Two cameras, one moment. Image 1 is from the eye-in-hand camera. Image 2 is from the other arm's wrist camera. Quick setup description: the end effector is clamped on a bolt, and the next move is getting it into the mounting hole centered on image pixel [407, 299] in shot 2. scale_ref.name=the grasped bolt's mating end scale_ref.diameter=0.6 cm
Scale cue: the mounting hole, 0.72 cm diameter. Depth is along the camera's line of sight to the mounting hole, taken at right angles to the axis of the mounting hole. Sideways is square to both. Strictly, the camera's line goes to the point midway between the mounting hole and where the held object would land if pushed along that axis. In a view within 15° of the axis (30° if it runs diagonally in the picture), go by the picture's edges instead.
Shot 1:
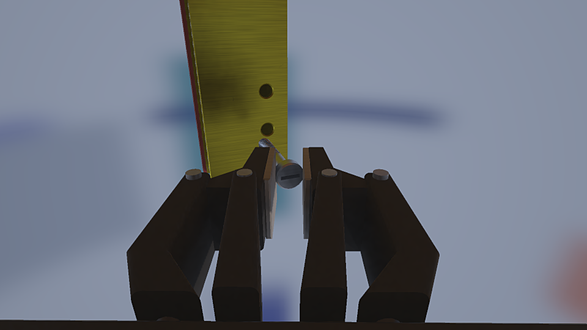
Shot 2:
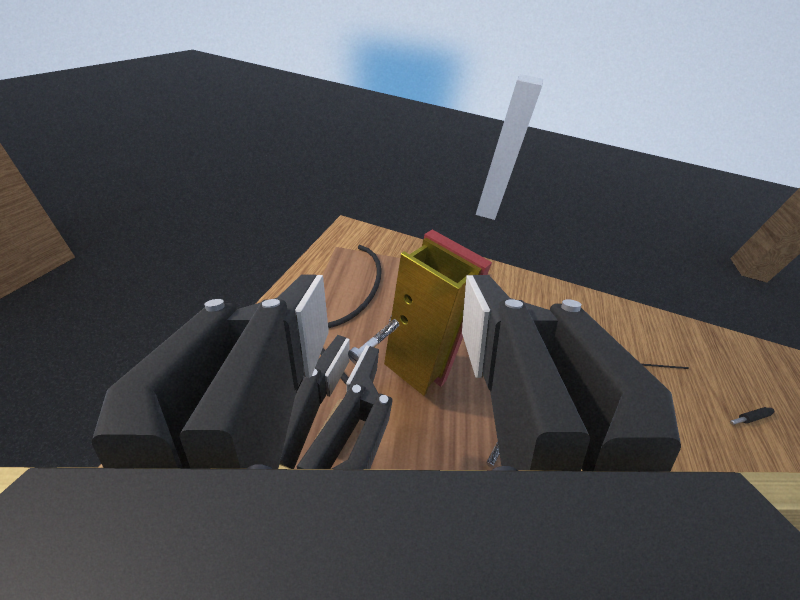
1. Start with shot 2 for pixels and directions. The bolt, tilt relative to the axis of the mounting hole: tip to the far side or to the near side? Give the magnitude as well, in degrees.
near side, 1°

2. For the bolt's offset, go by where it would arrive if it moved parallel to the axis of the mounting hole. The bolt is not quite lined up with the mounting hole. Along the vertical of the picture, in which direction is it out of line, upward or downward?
Downward

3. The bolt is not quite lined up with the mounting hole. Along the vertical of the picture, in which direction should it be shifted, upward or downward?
Upward

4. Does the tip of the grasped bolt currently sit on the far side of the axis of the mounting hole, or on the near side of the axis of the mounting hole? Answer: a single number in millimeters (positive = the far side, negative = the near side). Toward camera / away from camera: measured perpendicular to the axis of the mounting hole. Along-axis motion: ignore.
-2.8

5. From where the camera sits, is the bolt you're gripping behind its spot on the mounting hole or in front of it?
In front

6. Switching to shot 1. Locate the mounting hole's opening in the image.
[267, 129]

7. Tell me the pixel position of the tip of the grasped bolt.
[264, 143]

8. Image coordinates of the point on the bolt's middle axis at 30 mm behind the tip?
[282, 167]

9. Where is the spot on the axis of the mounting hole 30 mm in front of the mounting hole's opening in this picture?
[285, 149]

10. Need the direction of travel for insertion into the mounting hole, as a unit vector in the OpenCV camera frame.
[-0.35, -0.41, 0.84]

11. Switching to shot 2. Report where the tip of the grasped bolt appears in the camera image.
[396, 322]

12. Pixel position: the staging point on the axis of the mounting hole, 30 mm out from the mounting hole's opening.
[379, 320]

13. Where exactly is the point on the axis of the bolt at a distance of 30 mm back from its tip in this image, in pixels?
[365, 349]

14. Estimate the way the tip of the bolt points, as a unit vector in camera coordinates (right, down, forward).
[0.64, -0.50, 0.59]

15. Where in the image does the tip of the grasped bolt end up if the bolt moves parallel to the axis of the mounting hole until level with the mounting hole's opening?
[416, 306]

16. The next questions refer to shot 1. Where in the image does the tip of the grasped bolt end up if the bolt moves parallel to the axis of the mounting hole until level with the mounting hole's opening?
[253, 129]

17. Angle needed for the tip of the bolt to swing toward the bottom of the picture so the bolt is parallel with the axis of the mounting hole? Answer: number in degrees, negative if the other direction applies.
-2
